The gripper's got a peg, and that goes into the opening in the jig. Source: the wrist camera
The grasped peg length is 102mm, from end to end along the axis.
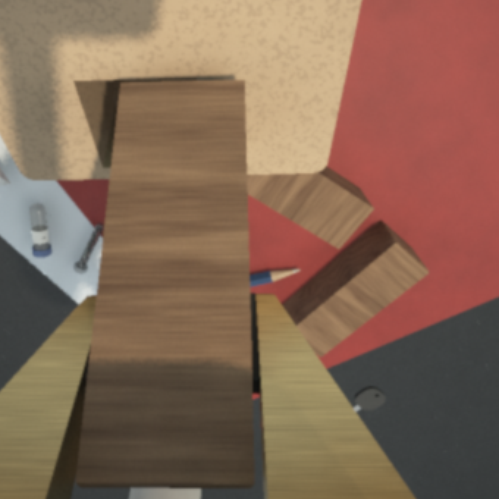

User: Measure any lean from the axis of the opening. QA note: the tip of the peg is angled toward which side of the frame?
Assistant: Left

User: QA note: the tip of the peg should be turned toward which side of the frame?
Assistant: Right

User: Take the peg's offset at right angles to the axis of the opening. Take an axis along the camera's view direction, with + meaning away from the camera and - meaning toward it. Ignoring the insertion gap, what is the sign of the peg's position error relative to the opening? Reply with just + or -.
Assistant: -

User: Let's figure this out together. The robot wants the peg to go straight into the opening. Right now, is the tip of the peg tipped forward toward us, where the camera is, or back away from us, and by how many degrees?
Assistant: Forward toward us, 13 degrees.

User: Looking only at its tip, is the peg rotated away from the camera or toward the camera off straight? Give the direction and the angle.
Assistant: Toward the camera, 13°

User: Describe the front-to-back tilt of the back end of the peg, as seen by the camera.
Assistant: Leaning away from the camera

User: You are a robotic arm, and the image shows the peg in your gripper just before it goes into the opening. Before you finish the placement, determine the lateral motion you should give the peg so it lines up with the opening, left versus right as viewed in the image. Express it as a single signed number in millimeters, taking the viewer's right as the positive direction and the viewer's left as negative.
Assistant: -13.7 mm

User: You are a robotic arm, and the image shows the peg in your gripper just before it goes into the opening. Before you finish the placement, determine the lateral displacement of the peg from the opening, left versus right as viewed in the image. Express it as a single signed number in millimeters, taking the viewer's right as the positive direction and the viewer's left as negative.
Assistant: +13.7 mm

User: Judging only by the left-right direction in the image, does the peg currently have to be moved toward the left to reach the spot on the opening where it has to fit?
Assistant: Yes
